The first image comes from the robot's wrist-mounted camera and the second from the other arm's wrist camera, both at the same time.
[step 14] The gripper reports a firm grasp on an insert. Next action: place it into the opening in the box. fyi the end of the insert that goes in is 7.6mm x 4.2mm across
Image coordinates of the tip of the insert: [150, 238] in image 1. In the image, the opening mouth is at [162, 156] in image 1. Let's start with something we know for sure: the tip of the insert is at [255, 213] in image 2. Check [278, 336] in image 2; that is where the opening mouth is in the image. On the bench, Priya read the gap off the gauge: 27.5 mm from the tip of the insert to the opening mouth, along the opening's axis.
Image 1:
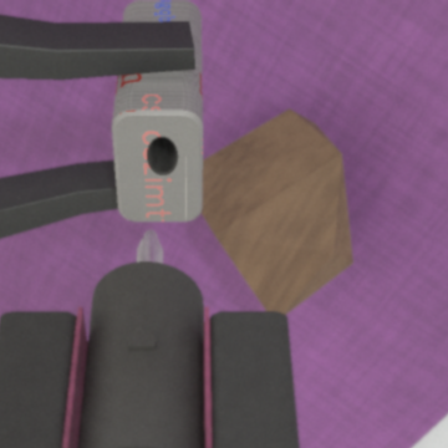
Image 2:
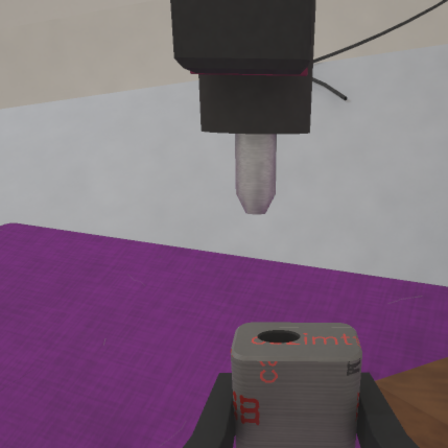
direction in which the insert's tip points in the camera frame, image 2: [-0.02, 0.92, 0.39]
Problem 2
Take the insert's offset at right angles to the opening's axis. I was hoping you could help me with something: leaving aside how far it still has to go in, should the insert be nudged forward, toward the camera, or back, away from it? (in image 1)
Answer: back
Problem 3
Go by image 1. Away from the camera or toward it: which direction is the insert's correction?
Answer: Away from the camera.
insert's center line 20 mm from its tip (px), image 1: [147, 330]
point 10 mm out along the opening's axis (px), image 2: [278, 294]
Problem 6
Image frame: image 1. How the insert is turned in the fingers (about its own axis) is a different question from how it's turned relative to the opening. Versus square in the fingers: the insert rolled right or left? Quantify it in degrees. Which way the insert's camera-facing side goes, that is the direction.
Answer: 0°
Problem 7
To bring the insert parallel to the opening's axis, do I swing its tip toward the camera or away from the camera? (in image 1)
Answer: away
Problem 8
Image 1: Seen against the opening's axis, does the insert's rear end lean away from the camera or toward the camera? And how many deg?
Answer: 2° away
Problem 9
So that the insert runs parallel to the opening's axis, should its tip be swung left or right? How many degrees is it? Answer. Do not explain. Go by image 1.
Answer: 0°
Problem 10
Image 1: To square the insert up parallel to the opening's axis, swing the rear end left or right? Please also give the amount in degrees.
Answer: 0°
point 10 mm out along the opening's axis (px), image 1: [161, 190]
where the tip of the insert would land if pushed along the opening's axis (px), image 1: [155, 138]
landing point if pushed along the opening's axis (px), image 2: [259, 338]
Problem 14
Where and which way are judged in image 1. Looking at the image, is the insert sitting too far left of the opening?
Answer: Yes
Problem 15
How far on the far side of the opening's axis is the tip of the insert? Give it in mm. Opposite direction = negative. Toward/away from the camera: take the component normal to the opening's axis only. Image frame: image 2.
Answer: -1.0
